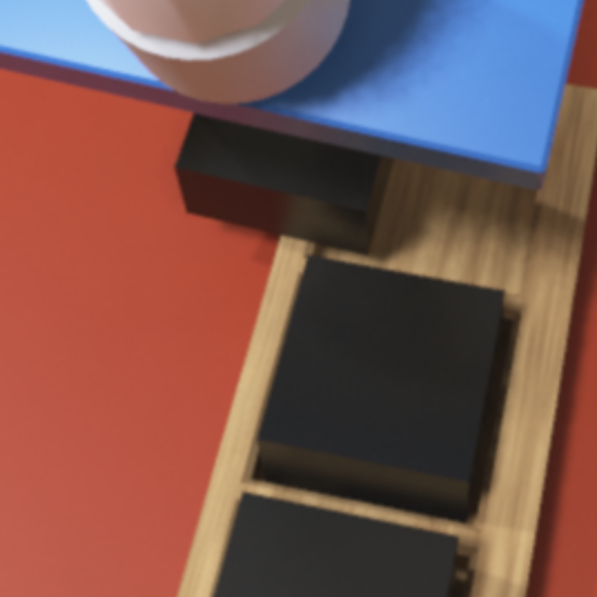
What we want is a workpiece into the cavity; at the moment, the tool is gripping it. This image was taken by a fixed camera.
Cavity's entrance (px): [434, 183]
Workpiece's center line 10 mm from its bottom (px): [300, 137]
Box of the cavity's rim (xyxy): [310, 85, 550, 291]
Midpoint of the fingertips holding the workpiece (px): [301, 109]
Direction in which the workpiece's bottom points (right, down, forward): [0.02, 0.49, 0.87]
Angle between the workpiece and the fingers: 16.1°
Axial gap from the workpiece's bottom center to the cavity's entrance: 4.3 mm
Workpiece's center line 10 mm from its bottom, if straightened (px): [299, 134]
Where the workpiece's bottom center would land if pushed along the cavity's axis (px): [302, 160]

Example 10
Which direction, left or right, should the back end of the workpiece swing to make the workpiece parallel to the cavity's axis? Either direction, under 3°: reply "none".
none

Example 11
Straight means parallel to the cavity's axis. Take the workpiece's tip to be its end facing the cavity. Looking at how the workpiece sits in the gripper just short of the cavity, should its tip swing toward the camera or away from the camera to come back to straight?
Its tip should swing 6.5° toward the camera.

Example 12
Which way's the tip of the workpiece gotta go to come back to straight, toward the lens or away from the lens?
Toward

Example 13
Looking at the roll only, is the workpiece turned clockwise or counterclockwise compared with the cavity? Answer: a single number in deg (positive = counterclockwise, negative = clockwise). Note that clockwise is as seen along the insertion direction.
-2.1

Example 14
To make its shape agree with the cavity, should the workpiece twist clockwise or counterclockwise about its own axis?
Counterclockwise

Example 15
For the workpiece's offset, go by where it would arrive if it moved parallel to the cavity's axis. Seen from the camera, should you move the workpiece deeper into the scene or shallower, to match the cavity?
Shallower

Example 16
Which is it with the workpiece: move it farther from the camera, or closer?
Move it closer to the camera, 10.9 mm.

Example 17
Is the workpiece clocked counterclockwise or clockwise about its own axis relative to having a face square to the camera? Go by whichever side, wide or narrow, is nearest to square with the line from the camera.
Clockwise
